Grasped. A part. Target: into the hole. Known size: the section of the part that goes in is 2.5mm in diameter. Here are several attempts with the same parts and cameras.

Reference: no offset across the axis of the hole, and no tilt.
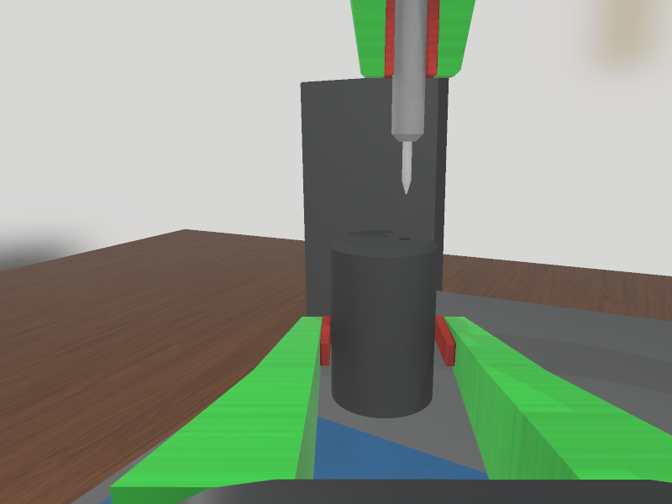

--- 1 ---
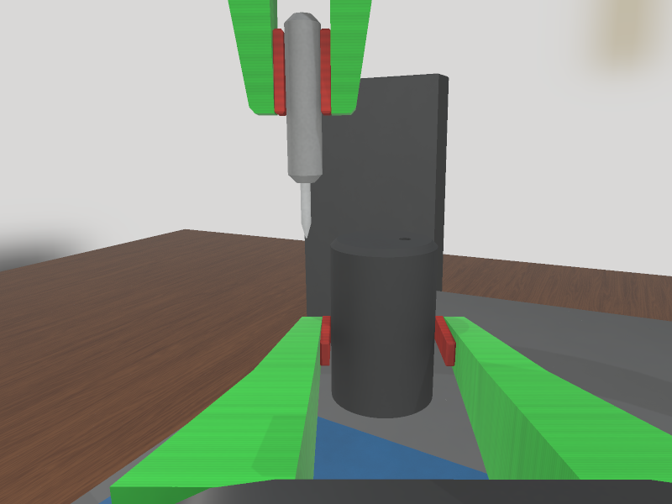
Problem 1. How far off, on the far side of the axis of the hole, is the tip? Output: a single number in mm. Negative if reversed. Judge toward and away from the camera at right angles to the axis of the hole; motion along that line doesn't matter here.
-12.8

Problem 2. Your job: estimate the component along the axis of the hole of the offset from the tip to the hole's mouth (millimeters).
2.8 mm

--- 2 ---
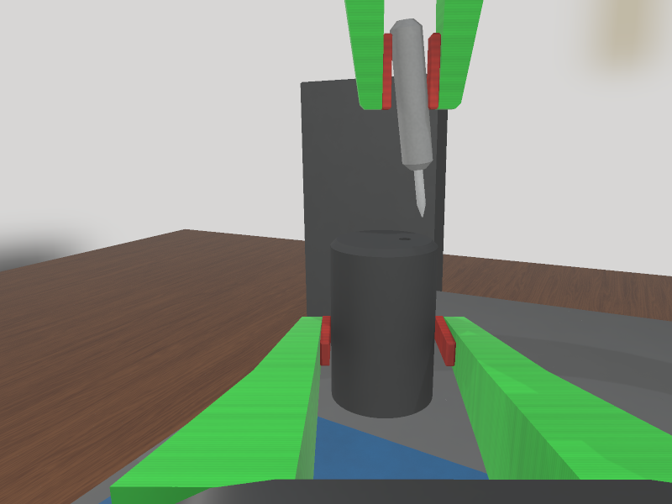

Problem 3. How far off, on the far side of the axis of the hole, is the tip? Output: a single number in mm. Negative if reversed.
+8.1

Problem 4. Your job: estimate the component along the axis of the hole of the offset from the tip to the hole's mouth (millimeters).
5.1 mm

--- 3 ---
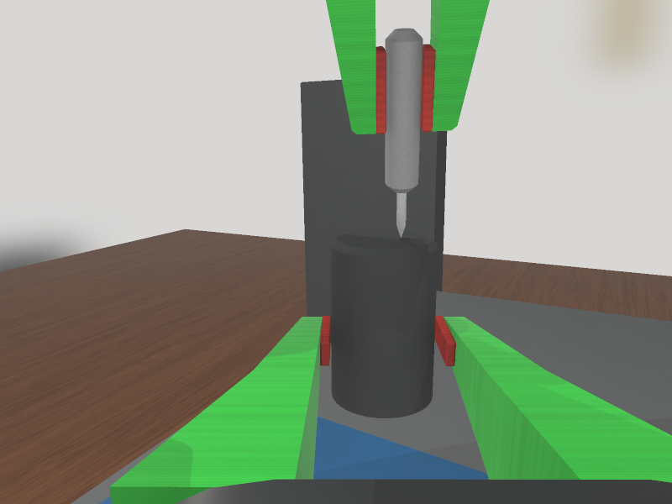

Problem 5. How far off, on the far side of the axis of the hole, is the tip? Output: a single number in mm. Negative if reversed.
-1.7

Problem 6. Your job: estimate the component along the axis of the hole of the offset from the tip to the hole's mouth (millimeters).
1.0 mm

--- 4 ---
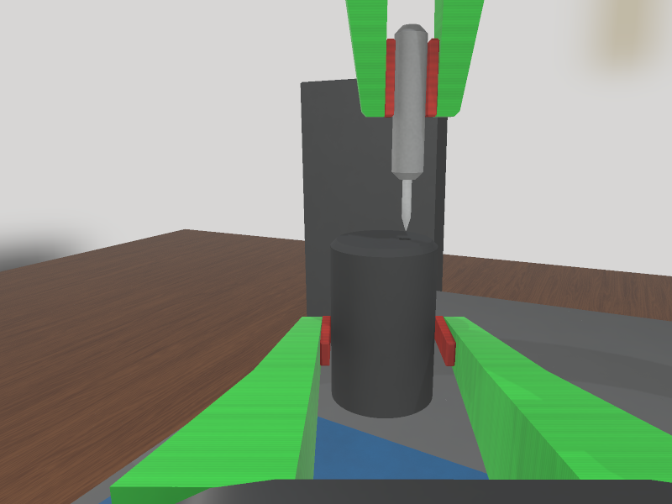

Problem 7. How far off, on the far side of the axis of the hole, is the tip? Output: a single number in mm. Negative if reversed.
-0.1

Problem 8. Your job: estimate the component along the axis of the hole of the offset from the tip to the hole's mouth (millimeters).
2.5 mm

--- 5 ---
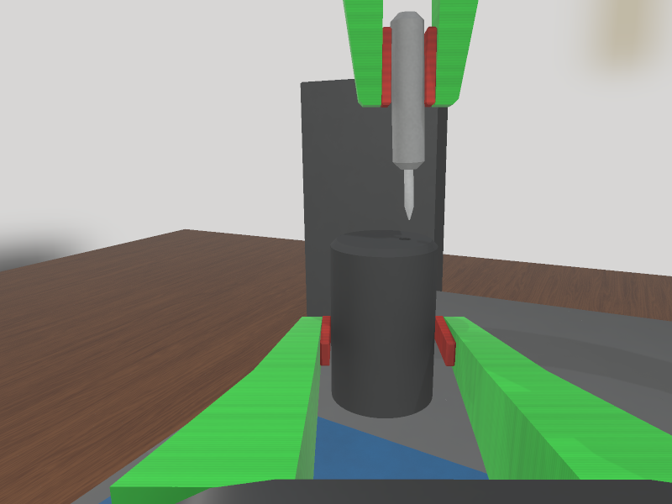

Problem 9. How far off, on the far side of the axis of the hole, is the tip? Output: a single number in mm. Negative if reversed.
+0.4

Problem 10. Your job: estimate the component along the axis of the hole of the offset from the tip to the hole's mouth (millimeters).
5.4 mm

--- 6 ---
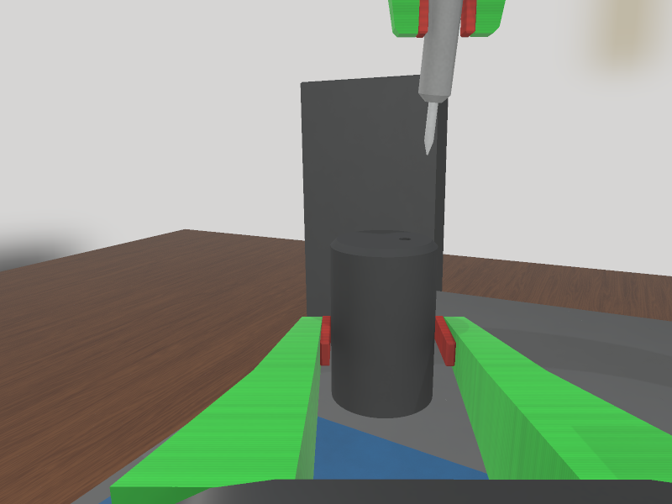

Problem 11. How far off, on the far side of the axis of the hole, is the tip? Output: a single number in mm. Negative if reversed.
+4.5

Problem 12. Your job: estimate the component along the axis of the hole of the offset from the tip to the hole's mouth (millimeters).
23.1 mm

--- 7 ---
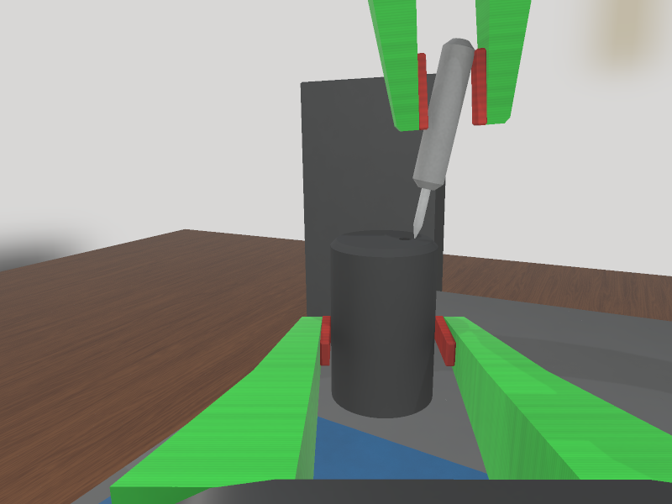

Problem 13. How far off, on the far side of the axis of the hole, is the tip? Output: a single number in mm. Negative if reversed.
+0.4

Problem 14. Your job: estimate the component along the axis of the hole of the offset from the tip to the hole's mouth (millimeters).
0.2 mm
